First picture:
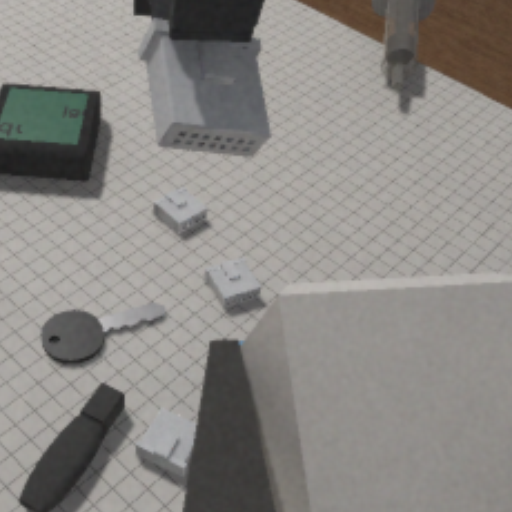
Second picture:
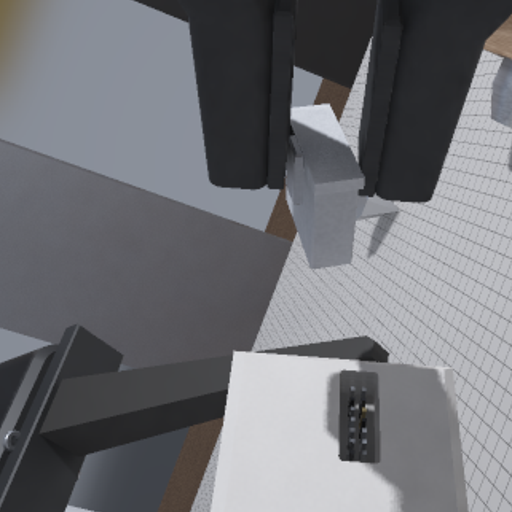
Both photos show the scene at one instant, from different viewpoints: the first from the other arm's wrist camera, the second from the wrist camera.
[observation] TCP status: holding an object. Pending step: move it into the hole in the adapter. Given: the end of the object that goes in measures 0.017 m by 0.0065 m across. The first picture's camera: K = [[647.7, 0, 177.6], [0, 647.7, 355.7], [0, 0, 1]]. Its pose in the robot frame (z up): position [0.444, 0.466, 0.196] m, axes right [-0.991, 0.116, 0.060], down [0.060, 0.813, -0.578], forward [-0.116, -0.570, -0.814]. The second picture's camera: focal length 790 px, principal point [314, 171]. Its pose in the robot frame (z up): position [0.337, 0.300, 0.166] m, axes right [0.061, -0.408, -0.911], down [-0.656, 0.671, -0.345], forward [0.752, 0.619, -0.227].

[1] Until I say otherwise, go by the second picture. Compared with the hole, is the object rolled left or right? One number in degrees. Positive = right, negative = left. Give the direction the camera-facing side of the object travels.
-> +17
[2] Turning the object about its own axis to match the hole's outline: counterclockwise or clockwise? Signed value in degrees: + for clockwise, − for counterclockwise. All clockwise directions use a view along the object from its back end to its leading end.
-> +17
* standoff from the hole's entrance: 27.8 mm
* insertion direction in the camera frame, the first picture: [0.10, 0.96, -0.25]
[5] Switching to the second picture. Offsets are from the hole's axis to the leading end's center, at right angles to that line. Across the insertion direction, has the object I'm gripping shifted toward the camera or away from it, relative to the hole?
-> It has shifted away from the camera.
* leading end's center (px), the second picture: [317, 230]
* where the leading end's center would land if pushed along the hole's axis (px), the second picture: [306, 339]
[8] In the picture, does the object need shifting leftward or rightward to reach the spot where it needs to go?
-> It needs shifting rightward.
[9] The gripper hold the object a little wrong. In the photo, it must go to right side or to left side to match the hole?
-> Right side
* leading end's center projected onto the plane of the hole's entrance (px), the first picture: [237, 313]
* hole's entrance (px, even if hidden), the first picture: [314, 327]
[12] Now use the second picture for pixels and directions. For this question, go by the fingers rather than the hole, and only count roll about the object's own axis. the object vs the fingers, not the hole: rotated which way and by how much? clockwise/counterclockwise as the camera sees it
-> counterclockwise, 17°
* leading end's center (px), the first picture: [215, 142]
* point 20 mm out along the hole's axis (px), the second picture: [373, 340]
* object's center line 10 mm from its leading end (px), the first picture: [205, 85]
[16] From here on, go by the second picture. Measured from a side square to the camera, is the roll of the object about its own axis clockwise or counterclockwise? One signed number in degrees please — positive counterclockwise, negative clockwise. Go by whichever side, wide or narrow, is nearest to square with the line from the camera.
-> +17
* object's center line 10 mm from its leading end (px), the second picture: [320, 181]
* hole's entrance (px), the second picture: [359, 414]
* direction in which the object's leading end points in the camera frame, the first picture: [0.13, 0.97, -0.22]
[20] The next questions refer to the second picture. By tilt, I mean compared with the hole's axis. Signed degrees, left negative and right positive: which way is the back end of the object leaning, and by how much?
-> -2°
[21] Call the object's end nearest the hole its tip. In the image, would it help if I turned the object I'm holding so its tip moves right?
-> No
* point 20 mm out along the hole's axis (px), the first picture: [296, 214]
